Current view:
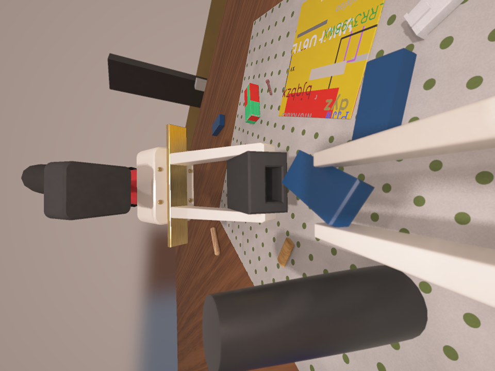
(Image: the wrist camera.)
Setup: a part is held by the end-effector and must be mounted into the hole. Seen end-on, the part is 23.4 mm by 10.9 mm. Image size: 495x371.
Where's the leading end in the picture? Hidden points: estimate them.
(296, 169)
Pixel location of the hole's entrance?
(274, 184)
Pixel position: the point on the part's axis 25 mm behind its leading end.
(317, 183)
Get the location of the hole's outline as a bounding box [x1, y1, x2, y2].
[266, 166, 282, 202]
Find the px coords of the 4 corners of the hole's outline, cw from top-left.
(266, 166), (282, 166), (282, 201), (266, 202)
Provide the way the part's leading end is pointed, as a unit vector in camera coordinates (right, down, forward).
[-0.25, -0.38, 0.89]
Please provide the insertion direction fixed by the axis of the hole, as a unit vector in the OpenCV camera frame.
[-0.32, 0.01, 0.95]
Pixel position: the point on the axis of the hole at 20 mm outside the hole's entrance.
(288, 183)
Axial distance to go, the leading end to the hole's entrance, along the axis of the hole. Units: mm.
20 mm
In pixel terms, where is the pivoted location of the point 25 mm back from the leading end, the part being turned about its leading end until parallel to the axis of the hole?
(321, 165)
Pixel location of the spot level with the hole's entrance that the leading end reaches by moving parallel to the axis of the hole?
(281, 171)
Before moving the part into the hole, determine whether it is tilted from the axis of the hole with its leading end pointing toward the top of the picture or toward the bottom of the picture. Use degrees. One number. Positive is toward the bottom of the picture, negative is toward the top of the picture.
-22
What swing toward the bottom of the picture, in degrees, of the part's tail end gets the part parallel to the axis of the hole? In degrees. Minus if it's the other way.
-22
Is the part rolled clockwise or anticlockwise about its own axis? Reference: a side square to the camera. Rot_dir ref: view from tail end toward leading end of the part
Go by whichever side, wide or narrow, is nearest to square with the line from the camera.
Anticlockwise
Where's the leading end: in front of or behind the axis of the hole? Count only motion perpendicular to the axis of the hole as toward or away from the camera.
Behind
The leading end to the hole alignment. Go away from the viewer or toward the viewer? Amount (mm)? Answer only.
7 mm toward
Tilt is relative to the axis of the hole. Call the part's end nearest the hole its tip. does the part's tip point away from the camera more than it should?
yes
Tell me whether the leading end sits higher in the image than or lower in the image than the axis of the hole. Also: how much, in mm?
9 mm higher
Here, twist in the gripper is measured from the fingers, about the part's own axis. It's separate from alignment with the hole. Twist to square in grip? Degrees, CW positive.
-22°
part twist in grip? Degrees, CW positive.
+22°
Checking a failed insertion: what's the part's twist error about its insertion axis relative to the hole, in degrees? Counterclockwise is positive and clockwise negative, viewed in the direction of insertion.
-21°
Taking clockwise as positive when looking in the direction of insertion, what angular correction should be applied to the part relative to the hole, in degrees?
-21°
